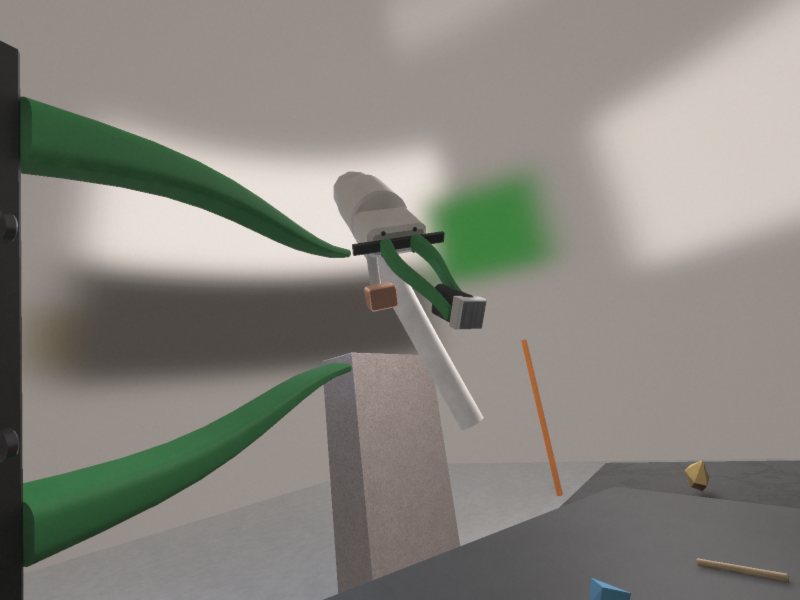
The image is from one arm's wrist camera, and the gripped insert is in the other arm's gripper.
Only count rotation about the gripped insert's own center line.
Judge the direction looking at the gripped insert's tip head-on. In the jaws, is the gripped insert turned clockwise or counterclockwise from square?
Clockwise
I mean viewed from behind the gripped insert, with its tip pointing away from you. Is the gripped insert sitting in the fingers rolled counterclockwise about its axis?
Yes
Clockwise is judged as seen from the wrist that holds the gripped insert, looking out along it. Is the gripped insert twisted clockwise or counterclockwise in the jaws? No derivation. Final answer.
Counterclockwise
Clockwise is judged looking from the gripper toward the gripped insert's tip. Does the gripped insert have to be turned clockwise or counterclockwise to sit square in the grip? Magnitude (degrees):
Clockwise, 13 deg
